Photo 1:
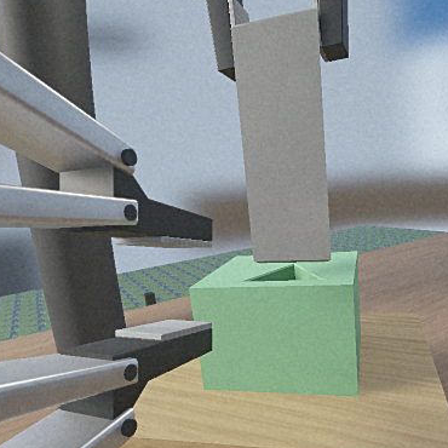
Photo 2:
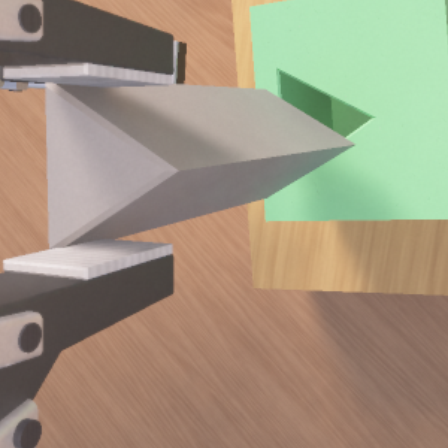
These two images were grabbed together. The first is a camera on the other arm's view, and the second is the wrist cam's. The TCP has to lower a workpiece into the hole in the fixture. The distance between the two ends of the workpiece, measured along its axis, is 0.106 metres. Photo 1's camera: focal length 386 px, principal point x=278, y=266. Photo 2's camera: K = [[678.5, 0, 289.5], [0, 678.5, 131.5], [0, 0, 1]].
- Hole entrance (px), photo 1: x=286, y=274
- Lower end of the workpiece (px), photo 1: x=297, y=258
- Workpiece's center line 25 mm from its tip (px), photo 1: x=293, y=208
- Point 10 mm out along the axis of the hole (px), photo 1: x=284, y=255
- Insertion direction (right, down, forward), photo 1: [0.09, 0.97, 0.23]
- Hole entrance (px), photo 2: x=311, y=123
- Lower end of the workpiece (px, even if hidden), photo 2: x=296, y=143
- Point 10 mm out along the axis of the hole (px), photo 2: x=299, y=123
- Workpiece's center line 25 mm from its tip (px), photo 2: x=263, y=147
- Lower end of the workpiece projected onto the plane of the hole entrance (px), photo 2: x=306, y=142
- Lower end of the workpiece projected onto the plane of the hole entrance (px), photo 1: x=298, y=274

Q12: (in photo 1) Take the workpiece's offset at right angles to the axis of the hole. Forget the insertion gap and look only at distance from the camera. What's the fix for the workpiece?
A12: Move it away from the camera.

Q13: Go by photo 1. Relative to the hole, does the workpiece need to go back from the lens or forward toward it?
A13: Back from the lens, 3.5 mm.

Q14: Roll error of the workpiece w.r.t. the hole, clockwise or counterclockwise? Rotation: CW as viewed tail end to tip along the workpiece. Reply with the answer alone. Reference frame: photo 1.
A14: Clockwise

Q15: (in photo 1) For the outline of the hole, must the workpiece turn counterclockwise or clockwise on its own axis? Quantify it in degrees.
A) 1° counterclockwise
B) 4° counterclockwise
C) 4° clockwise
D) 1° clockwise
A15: B

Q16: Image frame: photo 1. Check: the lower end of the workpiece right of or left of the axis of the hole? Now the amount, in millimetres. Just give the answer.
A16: 6.3 mm right

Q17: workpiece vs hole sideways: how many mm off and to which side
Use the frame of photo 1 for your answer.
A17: 6.3 mm, right

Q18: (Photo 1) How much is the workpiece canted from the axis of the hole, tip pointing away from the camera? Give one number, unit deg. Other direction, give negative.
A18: -1

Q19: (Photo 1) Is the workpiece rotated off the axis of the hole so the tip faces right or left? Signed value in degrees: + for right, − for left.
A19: 0

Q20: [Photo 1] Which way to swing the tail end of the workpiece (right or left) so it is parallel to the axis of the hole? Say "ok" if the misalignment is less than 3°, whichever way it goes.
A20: ok

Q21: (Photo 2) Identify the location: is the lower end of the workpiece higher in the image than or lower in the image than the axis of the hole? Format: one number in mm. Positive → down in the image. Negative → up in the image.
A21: 6.9
